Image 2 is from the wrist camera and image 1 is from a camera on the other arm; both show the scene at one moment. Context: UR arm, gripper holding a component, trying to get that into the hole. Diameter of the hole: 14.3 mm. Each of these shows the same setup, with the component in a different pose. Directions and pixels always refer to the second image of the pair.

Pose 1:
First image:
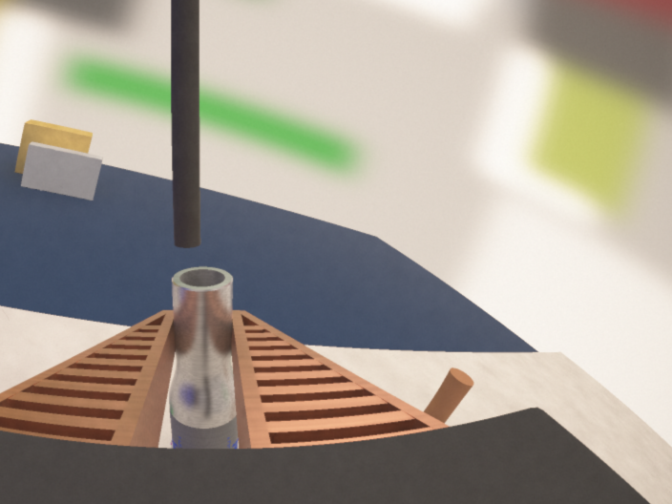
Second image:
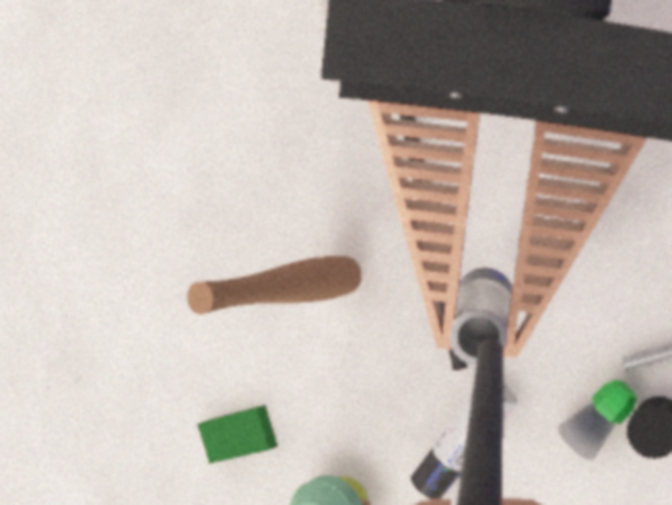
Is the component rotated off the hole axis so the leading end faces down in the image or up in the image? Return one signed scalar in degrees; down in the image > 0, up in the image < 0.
0

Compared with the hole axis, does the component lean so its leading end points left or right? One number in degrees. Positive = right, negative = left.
0

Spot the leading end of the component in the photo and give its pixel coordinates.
[490, 351]

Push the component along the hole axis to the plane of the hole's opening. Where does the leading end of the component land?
[491, 344]

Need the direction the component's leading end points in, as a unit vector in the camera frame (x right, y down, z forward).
[0.01, -0.25, 0.97]

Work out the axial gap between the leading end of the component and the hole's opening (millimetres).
10.5

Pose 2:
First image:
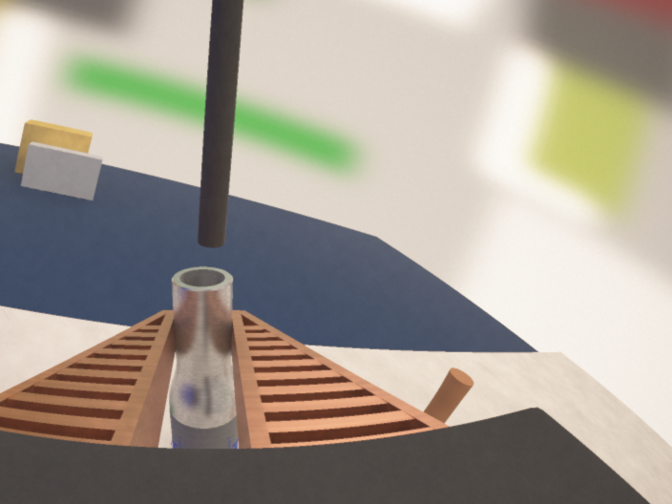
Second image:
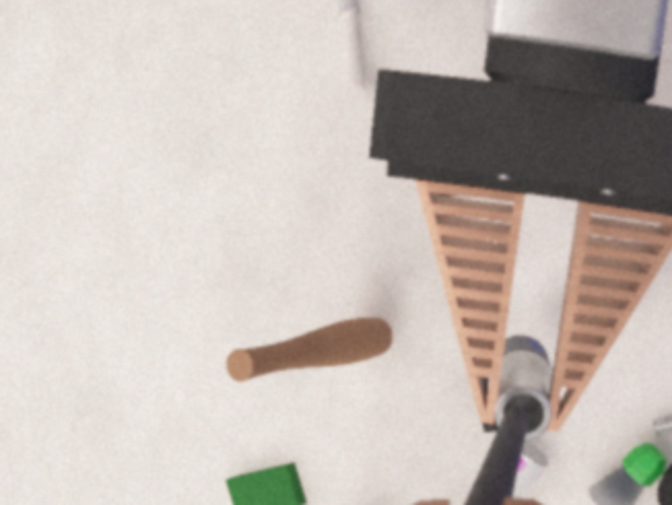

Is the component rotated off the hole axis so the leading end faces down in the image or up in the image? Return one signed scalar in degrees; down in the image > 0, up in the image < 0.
+7

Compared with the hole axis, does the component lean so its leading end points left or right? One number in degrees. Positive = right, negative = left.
+3

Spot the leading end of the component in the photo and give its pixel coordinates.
[516, 418]

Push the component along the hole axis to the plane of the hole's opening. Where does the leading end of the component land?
[515, 409]

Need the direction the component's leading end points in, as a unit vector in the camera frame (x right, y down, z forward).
[0.06, -0.09, 0.99]

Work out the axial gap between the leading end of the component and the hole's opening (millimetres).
12.0

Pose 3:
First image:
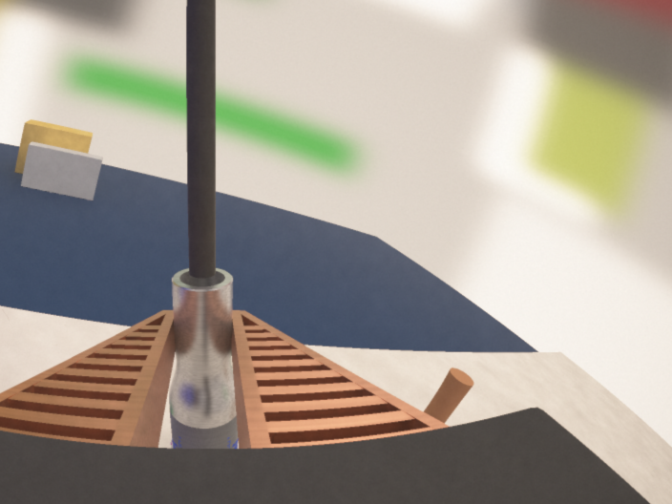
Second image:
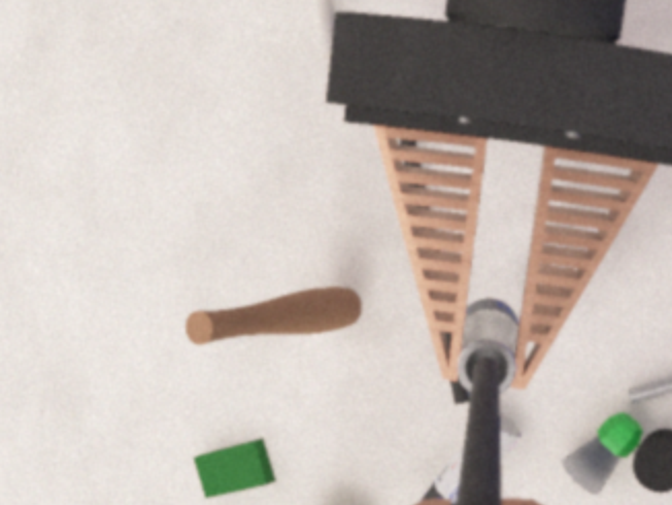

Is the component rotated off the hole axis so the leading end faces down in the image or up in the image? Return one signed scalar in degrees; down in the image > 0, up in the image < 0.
0

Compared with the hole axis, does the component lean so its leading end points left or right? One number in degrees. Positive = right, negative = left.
0

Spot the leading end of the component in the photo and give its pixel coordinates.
[486, 369]

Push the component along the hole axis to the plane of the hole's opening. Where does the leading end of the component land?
[486, 368]

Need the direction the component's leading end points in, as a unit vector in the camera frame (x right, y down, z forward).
[0.00, -0.20, 0.98]

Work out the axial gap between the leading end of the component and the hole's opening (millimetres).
1.5

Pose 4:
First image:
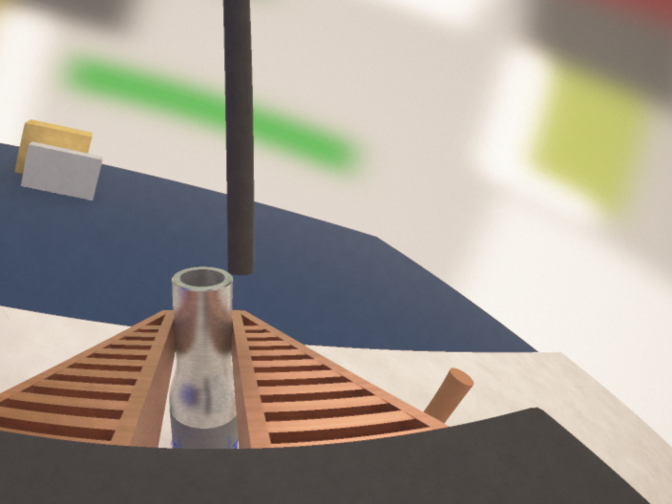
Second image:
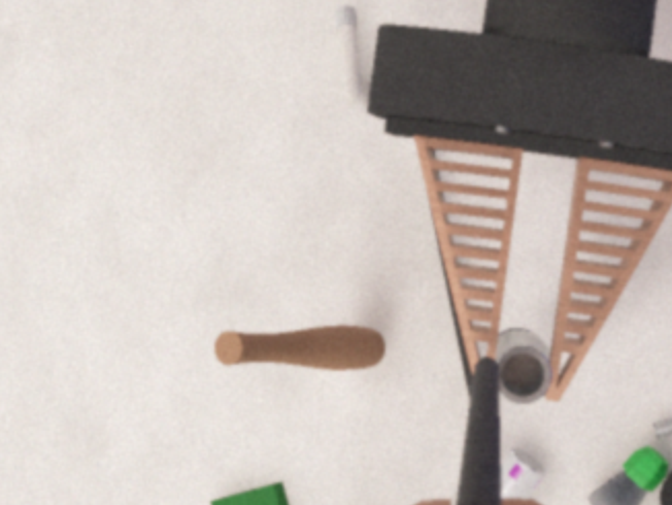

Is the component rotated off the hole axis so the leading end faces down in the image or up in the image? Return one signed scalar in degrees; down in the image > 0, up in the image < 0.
-6

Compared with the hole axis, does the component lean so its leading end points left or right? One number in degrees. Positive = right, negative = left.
0

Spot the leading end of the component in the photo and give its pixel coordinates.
[486, 369]

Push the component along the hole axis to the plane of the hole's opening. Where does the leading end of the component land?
[486, 368]

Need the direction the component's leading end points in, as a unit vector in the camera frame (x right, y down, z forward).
[0.00, -0.20, 0.98]

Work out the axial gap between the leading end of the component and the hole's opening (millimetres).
2.2

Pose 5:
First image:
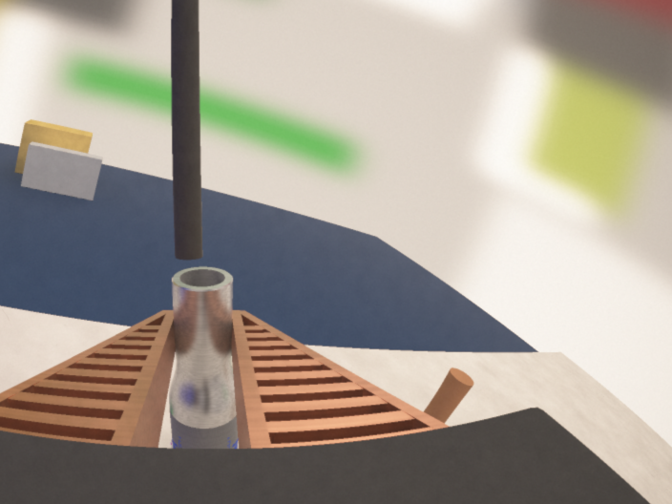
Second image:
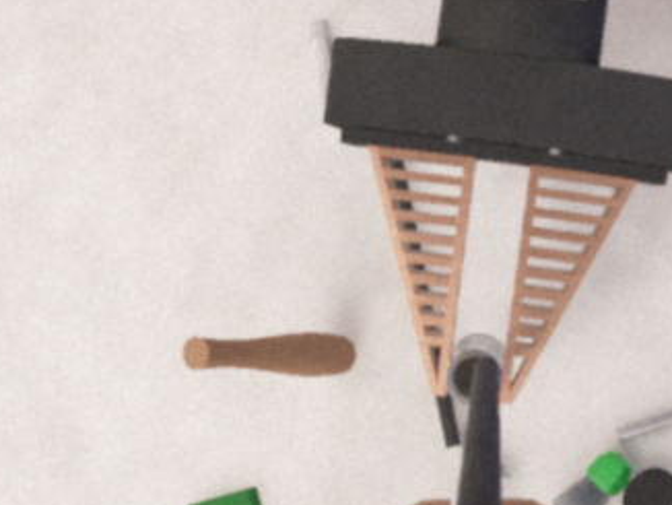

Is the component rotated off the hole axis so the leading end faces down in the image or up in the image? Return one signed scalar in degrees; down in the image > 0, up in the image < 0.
-7

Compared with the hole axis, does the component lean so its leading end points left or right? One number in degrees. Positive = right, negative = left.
0

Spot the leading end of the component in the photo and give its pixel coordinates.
[486, 369]

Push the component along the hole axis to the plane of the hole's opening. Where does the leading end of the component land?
[486, 367]

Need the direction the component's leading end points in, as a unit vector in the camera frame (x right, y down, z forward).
[0.00, -0.20, 0.98]

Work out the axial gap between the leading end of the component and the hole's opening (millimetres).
8.4

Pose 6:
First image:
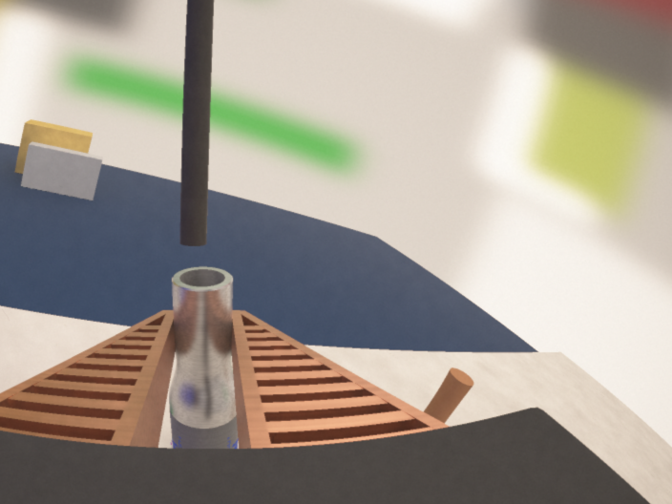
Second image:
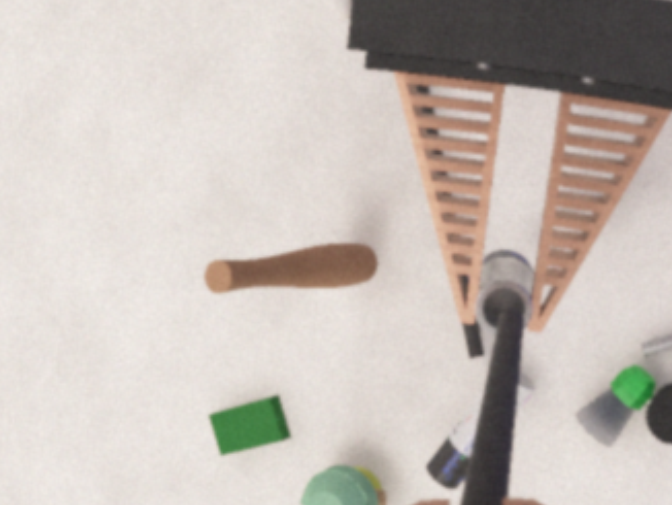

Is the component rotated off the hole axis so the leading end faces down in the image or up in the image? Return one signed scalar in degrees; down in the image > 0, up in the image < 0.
-5

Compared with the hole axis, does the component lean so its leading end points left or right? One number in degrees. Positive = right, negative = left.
+2

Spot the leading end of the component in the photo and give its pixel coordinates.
[511, 320]

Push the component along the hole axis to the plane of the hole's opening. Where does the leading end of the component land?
[511, 315]

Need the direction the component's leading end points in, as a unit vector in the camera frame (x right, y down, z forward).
[0.05, -0.32, 0.95]

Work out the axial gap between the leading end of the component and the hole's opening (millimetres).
10.7
